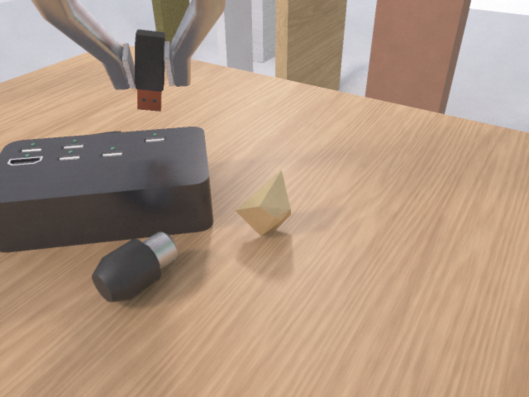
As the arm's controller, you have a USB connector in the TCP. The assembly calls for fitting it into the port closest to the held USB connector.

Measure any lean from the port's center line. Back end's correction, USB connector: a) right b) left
b
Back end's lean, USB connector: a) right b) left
a
